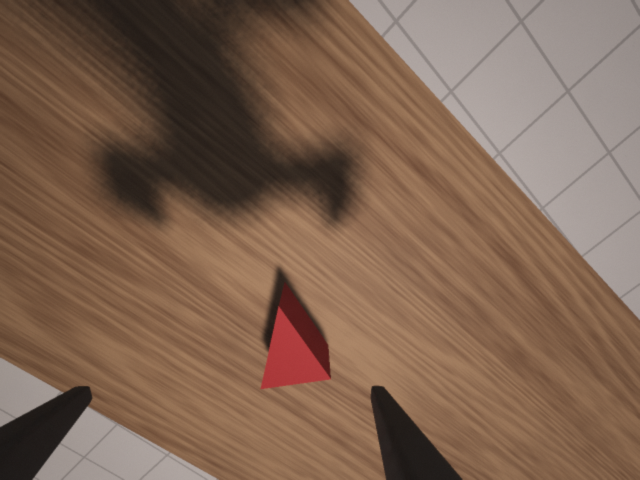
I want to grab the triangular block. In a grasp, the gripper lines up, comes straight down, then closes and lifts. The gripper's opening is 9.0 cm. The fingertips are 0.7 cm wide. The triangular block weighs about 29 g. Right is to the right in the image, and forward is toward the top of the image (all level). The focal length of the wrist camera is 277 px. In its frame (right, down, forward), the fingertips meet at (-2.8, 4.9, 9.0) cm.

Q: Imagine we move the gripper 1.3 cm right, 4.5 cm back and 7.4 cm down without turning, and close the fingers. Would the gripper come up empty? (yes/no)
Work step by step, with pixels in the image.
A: Open fingertips: (220, 355) and (364, 356)
Their height above the table: 1.4 cm
Way in: clear.
The fingers overlap it by 1.7 cm from their tips.
Width at the pads: 3.9 cm
Once gripped, the pads press on it about 5° from head-on.
Weight: about 29 g
Center of mass: (292, 342), 1.3 cm horizontally from the middle of where it's gripped
The pads can hold that.
Answer: no

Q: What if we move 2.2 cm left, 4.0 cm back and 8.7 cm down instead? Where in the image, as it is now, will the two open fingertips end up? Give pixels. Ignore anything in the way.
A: (172, 335) and (309, 336)

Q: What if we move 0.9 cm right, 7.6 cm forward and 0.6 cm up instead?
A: (34, 140) and (430, 148)

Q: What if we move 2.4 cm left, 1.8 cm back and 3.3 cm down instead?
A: (103, 366) and (303, 366)

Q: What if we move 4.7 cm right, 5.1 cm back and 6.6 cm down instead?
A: (273, 371) and (421, 371)
